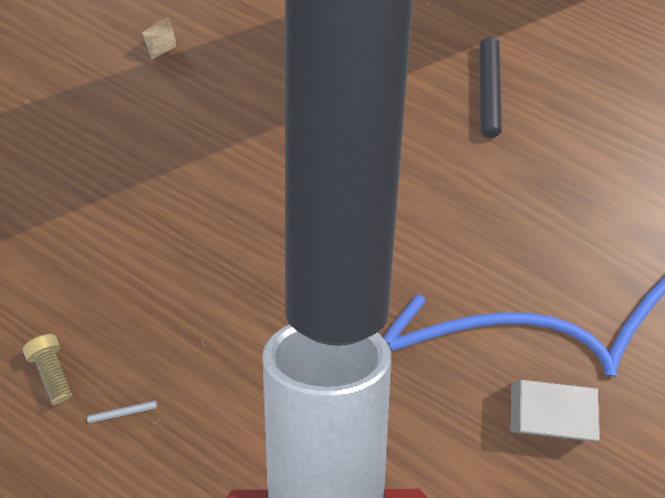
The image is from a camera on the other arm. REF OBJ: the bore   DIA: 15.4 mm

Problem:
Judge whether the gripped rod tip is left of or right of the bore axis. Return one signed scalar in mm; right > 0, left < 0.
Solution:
1.2
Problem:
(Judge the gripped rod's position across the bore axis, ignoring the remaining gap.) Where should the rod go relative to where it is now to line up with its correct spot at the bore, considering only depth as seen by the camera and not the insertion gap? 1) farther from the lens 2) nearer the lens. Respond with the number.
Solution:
1
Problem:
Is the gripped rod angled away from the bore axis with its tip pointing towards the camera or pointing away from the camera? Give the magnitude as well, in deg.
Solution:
Away, 2°
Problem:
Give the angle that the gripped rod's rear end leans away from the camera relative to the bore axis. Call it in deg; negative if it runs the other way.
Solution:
-2
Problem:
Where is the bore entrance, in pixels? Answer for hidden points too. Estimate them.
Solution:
(327, 350)
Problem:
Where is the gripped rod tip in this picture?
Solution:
(336, 322)
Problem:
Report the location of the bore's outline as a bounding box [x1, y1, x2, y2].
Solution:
[275, 322, 378, 383]
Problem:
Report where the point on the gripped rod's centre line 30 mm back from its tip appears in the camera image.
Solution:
(344, 100)
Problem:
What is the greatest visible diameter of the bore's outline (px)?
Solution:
103 px
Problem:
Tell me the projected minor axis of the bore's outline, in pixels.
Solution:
62 px
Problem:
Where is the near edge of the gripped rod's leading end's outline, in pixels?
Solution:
(336, 345)
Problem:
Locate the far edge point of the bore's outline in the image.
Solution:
(327, 321)
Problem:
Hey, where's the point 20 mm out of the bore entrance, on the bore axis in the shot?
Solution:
(328, 229)
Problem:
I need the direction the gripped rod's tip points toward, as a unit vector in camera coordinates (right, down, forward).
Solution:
[-0.03, 0.92, 0.39]
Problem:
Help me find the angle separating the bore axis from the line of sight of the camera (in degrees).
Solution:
54°
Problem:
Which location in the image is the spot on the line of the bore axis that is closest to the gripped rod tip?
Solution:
(327, 290)
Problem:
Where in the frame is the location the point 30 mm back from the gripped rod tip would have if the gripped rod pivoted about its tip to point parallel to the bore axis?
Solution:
(339, 98)
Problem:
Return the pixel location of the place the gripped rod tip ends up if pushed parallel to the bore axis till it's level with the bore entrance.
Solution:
(335, 385)
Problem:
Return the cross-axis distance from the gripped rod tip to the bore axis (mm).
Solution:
8.2 mm
